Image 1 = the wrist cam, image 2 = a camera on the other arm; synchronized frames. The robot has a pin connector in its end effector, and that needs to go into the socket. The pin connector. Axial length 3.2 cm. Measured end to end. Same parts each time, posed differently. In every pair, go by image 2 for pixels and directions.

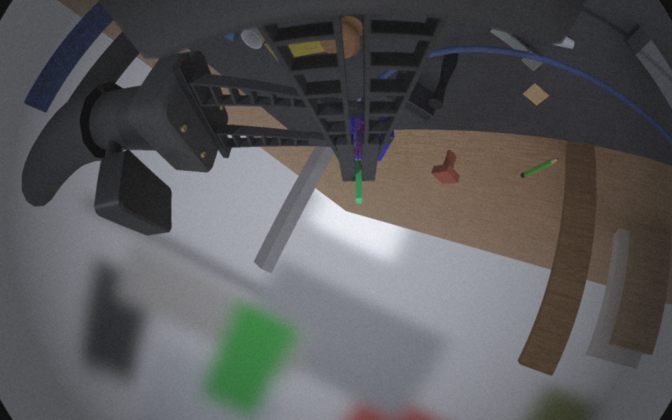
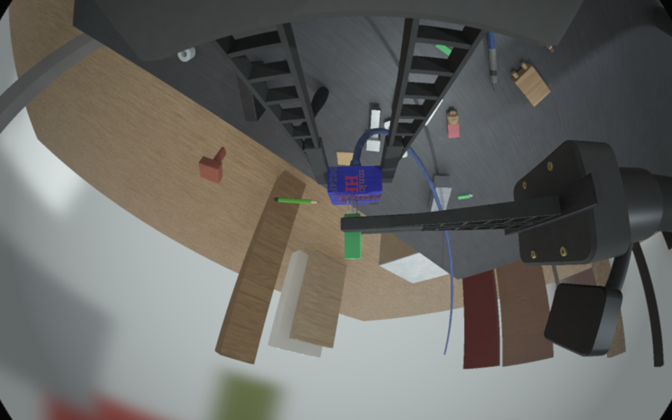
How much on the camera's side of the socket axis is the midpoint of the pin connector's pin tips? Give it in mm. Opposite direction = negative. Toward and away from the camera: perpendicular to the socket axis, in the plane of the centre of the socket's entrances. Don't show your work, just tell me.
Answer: 0.0
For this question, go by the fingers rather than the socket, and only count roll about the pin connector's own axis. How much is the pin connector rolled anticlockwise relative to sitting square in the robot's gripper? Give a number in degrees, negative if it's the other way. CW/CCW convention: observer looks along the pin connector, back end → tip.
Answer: 0
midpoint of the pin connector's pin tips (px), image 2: (352, 200)
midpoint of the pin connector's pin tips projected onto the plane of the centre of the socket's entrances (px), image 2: (352, 197)

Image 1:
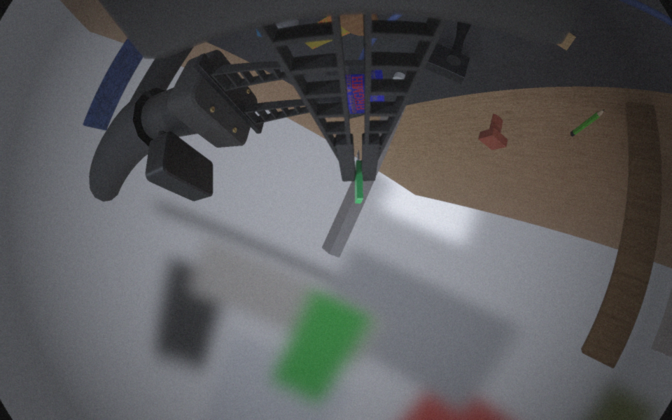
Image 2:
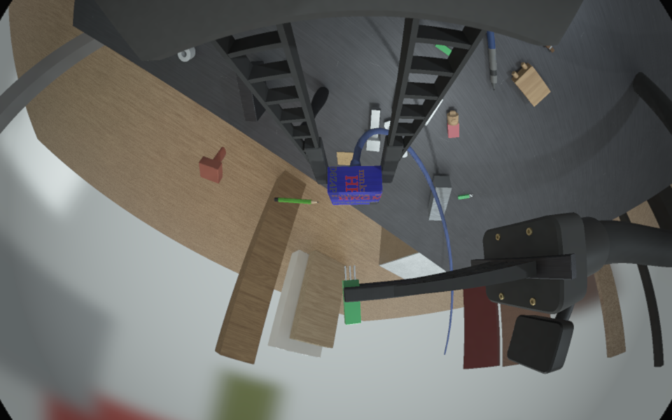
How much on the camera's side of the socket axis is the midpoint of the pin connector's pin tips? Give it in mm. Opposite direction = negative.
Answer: -0.1
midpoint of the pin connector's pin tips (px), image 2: (349, 265)
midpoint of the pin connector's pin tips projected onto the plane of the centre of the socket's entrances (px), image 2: (349, 197)

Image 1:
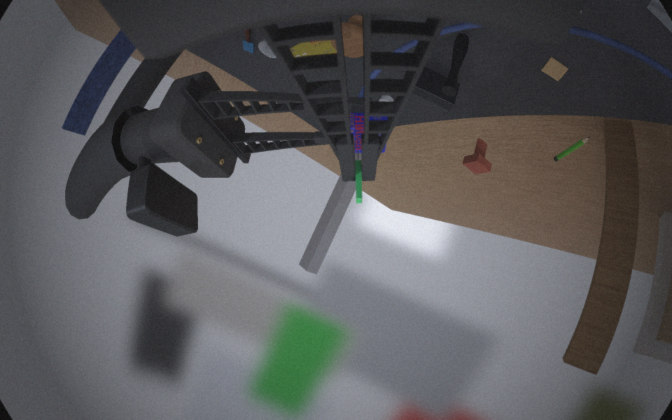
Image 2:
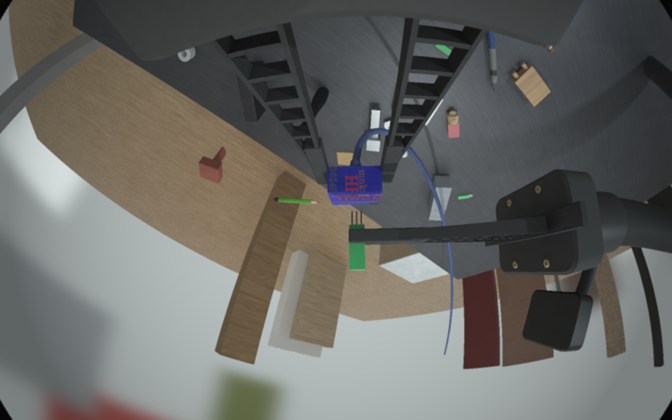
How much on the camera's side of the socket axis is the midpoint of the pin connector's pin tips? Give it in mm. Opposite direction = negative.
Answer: 0.0
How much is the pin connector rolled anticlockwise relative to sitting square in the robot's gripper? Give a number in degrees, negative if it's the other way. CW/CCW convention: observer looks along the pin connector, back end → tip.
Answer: 0
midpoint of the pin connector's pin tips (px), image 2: (356, 211)
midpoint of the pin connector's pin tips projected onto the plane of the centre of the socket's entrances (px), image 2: (356, 197)

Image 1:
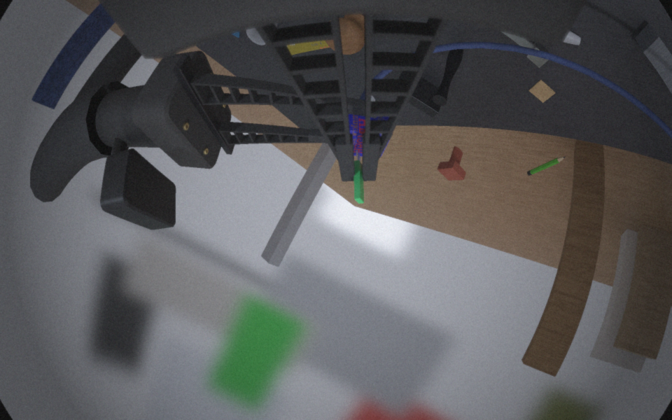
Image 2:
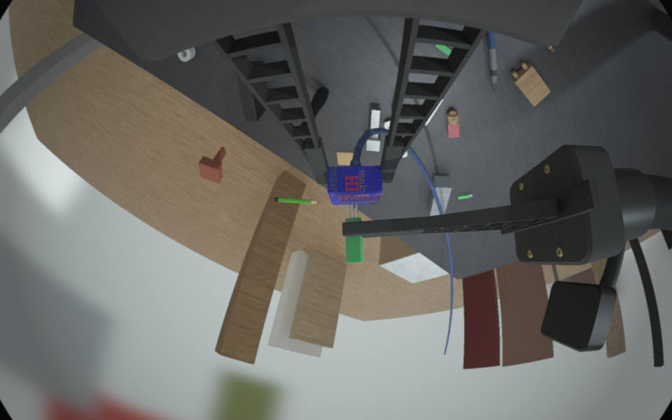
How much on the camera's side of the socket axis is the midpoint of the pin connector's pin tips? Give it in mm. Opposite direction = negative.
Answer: -1.0
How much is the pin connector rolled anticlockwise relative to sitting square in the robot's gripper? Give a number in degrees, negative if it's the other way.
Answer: +16
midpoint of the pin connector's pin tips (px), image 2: (352, 204)
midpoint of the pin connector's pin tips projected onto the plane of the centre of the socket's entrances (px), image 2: (352, 197)

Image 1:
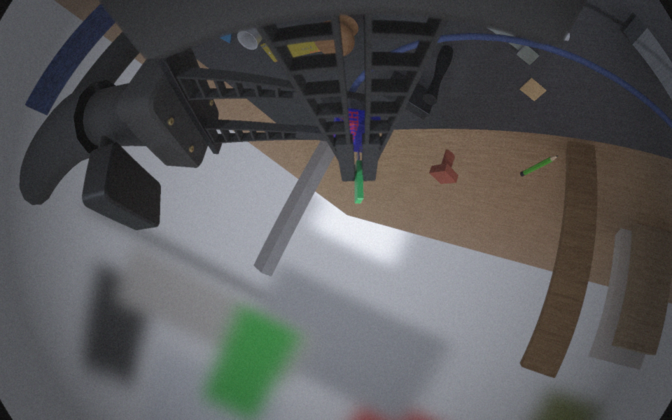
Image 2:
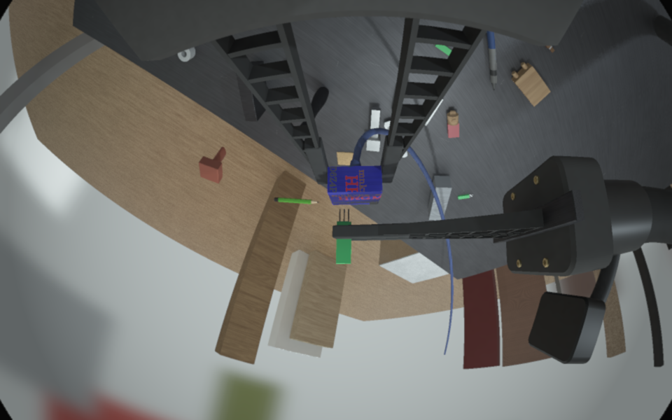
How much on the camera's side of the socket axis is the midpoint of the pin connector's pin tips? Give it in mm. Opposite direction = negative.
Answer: -9.2
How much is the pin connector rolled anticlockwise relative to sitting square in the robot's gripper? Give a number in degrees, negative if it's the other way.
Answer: -12
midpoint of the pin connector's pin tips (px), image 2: (344, 208)
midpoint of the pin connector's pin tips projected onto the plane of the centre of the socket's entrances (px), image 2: (344, 201)

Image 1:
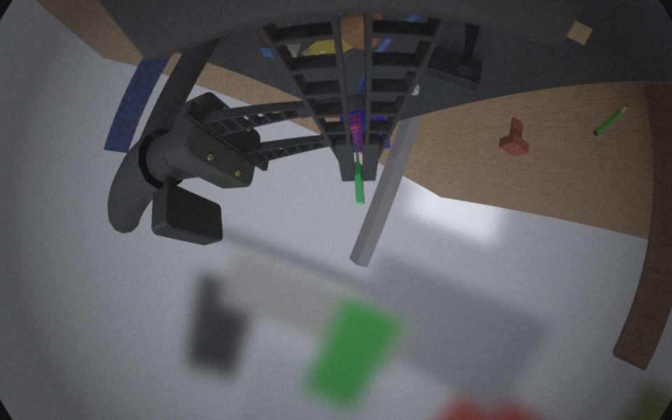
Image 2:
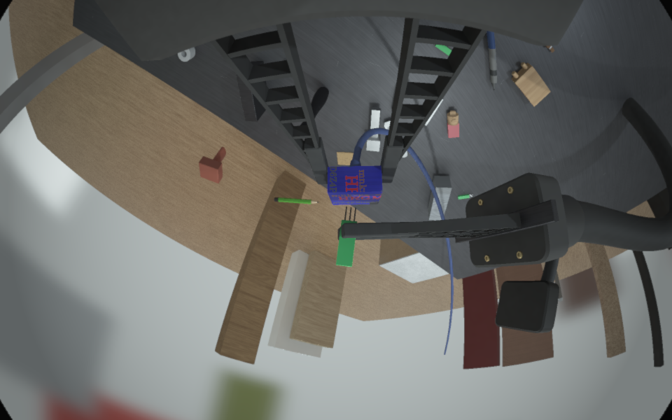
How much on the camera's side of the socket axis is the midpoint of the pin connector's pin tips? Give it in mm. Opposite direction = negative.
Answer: +1.0
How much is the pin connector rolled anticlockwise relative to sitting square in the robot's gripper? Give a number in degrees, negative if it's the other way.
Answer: +13
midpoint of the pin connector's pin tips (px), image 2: (351, 207)
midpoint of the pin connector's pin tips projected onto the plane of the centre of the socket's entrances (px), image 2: (351, 196)
